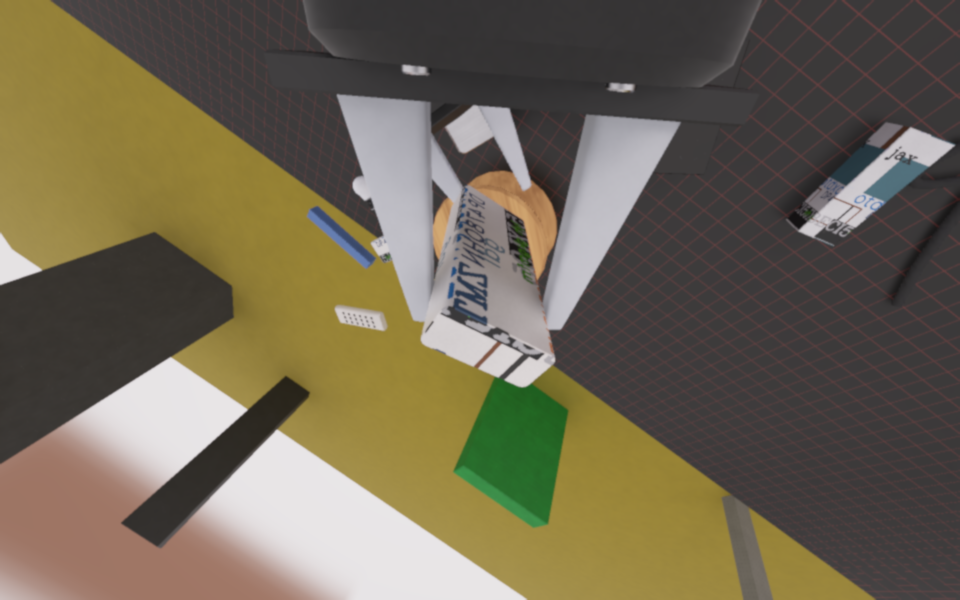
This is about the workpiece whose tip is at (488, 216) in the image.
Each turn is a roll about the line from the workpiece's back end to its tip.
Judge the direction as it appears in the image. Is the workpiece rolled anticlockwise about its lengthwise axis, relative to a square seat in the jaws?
No

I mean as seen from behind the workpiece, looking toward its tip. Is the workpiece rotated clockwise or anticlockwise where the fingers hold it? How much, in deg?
Clockwise, 28.7 degrees

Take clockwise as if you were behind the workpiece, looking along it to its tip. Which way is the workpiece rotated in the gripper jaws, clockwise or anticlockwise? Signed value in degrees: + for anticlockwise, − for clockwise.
-28.7
